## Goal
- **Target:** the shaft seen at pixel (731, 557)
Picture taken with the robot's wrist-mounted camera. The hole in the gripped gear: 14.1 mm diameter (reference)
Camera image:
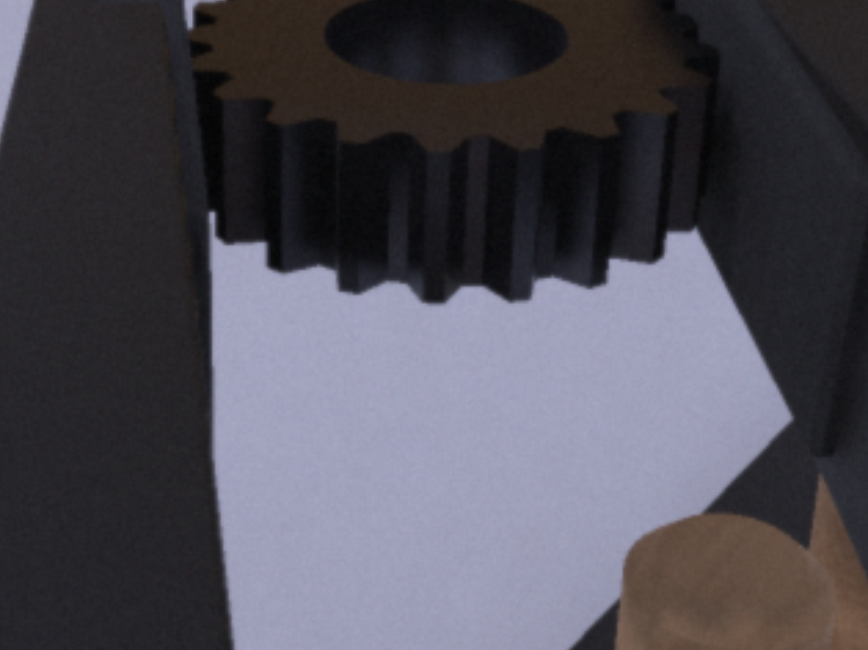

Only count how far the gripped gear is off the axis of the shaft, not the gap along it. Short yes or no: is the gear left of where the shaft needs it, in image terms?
Yes
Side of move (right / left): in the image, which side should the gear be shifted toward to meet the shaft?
Right
